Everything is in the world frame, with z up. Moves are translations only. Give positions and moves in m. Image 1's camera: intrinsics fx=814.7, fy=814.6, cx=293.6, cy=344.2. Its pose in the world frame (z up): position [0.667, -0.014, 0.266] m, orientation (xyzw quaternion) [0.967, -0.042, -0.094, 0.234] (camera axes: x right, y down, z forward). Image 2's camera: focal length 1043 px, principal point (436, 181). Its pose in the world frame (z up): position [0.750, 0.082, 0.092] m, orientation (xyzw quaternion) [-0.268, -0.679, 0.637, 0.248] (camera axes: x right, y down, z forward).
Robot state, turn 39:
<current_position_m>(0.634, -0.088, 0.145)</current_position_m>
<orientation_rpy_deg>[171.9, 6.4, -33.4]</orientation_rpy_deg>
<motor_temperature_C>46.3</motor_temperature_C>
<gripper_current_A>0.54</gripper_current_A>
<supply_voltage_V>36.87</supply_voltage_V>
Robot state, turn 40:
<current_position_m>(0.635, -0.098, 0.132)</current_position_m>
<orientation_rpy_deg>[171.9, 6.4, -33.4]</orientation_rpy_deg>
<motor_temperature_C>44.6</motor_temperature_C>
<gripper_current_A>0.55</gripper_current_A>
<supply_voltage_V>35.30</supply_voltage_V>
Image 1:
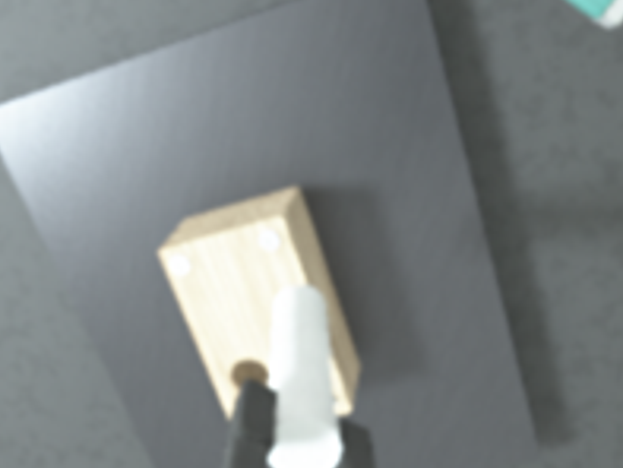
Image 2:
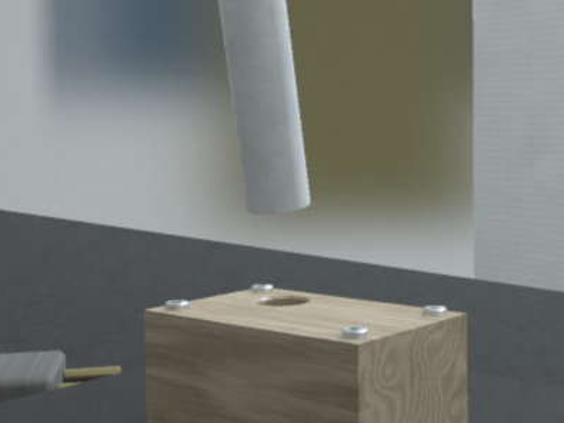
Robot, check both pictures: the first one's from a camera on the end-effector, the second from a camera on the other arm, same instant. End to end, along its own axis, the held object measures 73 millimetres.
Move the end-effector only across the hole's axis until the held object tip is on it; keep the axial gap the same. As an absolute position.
(0.610, -0.134, 0.132)
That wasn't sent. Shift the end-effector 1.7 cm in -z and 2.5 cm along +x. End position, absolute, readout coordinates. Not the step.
(0.660, -0.098, 0.115)
